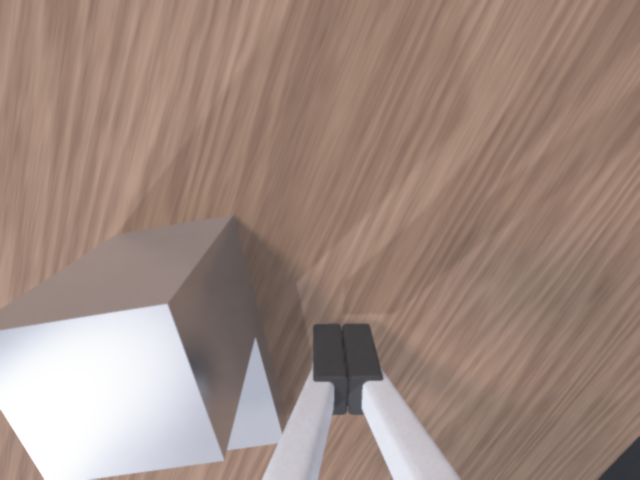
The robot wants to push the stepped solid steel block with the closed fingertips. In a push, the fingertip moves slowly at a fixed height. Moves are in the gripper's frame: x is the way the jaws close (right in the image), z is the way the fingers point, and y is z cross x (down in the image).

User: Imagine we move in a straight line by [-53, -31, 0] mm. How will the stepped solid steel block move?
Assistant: It slides, and turns counterclockwise by about 35° (seen from above).

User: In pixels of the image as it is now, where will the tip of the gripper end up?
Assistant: [158, 251]

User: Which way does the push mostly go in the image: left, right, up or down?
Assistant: left

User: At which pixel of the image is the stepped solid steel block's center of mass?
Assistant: [175, 340]

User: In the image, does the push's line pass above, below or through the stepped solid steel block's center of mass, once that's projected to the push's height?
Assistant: Above it
